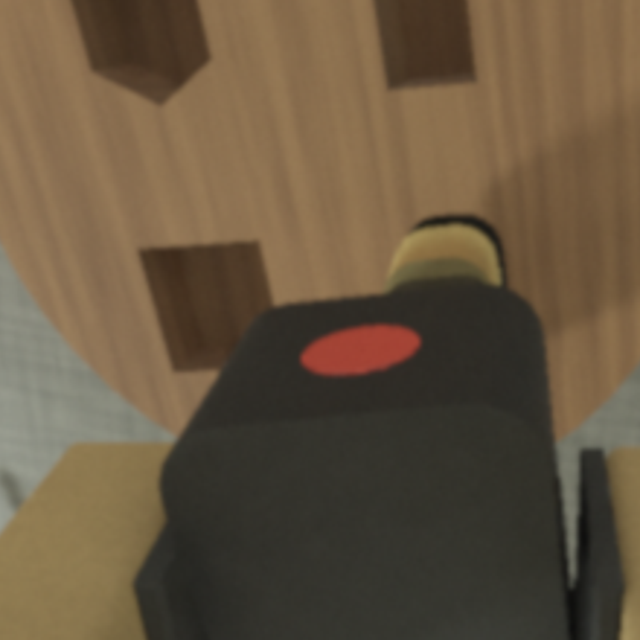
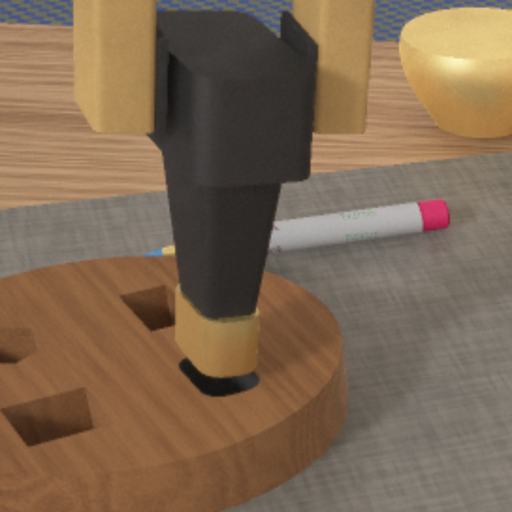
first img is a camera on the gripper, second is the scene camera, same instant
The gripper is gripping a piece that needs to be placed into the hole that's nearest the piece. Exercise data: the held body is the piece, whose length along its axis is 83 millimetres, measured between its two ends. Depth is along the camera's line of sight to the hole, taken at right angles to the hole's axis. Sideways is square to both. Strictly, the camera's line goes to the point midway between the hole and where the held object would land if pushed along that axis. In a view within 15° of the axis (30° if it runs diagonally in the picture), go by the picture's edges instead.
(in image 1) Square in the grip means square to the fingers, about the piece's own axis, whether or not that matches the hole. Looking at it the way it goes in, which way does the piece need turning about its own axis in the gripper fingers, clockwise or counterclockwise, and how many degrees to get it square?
6.7° clockwise

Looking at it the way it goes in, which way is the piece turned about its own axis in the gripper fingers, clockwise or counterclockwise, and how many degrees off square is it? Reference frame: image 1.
6.7° counterclockwise

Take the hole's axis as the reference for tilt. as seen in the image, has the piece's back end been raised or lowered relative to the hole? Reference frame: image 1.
it's been lowered.

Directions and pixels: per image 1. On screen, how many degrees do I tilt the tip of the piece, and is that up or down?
1.9°, down

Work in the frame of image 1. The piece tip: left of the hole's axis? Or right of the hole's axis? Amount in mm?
0.0 mm

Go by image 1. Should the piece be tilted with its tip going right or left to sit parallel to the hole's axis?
Right
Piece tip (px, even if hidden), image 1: (452, 305)
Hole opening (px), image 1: (460, 295)
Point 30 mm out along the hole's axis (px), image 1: (412, 364)
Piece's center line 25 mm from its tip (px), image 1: (441, 371)
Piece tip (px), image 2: (216, 355)
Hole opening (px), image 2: (219, 372)
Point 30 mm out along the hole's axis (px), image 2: (202, 269)
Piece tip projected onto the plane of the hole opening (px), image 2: (219, 372)
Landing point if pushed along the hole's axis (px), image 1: (459, 295)
